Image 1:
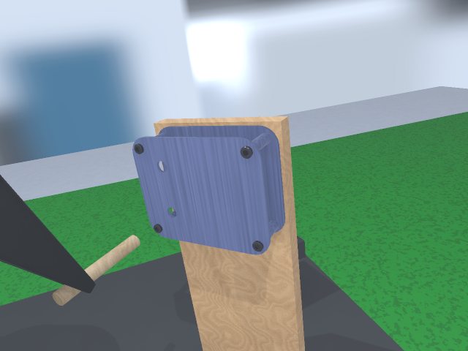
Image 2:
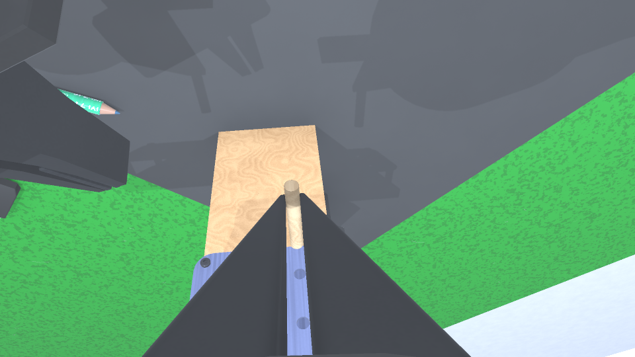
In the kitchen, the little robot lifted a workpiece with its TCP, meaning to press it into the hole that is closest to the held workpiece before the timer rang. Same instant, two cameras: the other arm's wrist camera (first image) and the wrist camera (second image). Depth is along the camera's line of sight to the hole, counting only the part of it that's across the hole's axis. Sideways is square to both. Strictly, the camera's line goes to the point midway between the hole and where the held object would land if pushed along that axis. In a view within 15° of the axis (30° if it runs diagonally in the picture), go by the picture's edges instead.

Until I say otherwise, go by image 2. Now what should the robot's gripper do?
It's lined up and straight, so push it straight in.
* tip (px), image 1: (135, 240)
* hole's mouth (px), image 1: (171, 212)
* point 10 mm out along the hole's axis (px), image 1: (158, 222)
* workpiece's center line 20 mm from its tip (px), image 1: (99, 267)
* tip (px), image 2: (296, 243)
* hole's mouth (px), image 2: (299, 273)
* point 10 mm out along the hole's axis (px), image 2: (298, 263)
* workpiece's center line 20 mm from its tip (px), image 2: (294, 215)
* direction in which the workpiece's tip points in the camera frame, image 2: [0.02, 0.68, 0.73]
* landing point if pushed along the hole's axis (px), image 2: (299, 273)
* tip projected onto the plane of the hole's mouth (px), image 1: (171, 212)
